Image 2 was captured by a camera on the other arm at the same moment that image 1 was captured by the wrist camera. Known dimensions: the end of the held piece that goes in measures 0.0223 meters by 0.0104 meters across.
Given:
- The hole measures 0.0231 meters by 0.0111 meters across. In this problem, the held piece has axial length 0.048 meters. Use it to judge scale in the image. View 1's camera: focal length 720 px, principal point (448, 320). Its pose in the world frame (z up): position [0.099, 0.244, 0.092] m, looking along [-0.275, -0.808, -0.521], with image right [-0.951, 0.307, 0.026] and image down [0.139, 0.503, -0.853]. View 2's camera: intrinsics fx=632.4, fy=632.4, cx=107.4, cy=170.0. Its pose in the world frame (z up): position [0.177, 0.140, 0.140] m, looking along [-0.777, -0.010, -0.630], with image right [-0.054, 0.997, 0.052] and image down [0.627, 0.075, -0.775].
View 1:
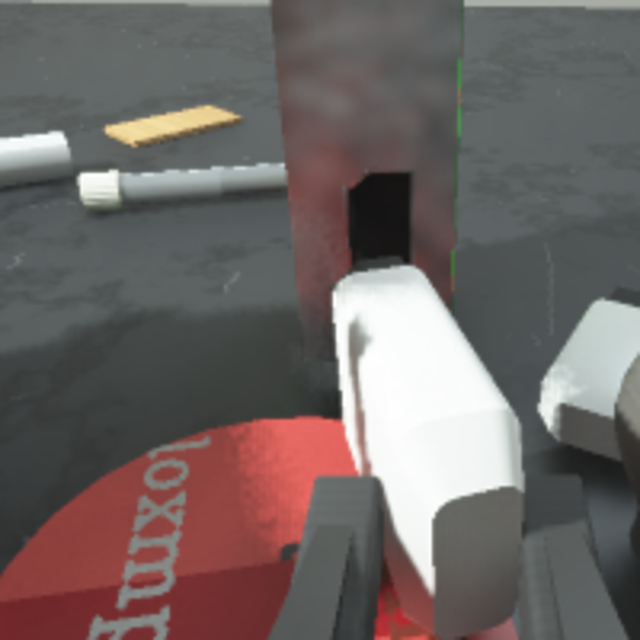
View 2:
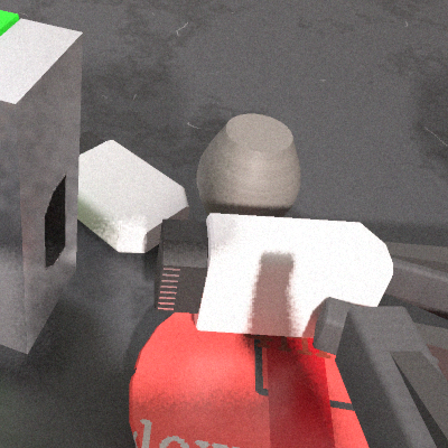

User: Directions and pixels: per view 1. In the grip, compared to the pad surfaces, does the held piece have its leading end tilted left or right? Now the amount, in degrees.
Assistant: 18 deg left

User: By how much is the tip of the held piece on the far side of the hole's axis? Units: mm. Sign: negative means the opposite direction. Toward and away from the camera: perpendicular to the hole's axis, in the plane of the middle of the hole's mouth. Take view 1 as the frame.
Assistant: 3.6

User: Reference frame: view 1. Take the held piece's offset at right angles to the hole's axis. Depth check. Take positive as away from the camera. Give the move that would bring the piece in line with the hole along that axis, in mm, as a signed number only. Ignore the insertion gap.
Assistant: -3.6

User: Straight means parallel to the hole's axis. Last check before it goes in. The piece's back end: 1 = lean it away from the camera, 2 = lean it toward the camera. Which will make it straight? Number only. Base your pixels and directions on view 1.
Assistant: 1

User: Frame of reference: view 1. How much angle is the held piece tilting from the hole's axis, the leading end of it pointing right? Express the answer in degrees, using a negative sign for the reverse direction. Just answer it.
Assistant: -18

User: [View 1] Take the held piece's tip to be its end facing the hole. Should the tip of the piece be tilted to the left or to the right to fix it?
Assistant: The tip should be tilted to the right.

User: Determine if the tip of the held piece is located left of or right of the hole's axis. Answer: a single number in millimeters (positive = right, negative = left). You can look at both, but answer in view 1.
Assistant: 1.0

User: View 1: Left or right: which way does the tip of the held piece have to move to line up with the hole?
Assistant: left
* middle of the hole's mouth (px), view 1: (379, 234)
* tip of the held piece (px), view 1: (369, 325)
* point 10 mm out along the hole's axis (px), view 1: (374, 258)
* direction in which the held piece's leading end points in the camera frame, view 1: [-0.31, -0.49, 0.81]
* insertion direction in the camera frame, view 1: [0.00, -0.52, 0.85]
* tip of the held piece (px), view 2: (158, 270)
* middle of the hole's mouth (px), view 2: (55, 227)
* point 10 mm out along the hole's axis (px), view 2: (95, 239)
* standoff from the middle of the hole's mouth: 25.0 mm
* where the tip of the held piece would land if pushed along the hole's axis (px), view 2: (55, 238)
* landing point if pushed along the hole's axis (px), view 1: (381, 252)

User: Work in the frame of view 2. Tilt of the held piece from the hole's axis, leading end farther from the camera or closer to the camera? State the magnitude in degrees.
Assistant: 12 deg closer

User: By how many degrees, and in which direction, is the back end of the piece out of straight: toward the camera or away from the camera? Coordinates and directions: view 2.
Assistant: 12°, away from the camera
